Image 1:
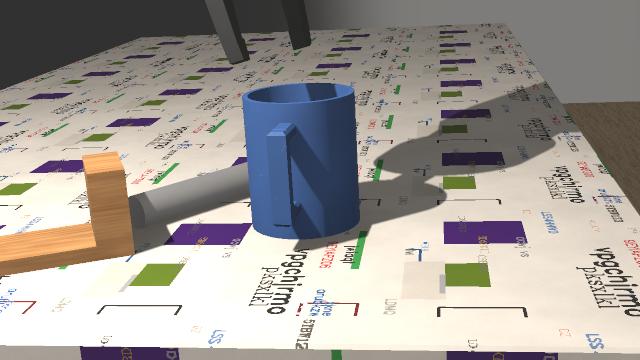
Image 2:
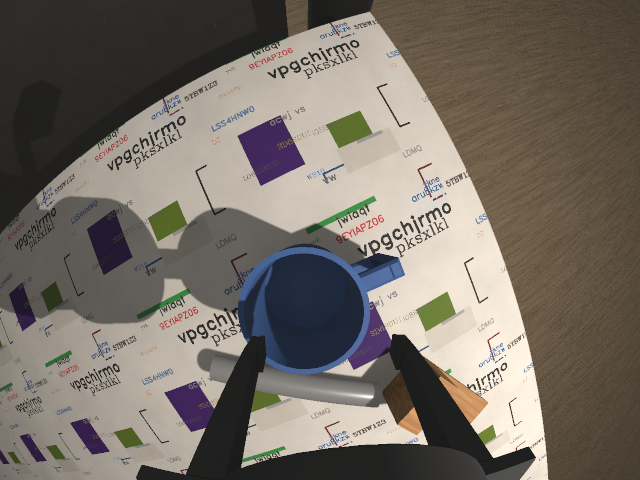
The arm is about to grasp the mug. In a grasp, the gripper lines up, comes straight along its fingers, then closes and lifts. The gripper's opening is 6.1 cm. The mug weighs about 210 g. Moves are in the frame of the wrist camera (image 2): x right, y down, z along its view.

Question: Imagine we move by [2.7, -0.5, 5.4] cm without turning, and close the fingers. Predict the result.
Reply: It's held firmly, and lifts cleanly.

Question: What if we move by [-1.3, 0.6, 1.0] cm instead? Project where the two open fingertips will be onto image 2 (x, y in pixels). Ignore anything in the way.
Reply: [244, 349] and [361, 349]

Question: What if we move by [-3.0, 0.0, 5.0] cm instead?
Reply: [233, 317] and [326, 319]
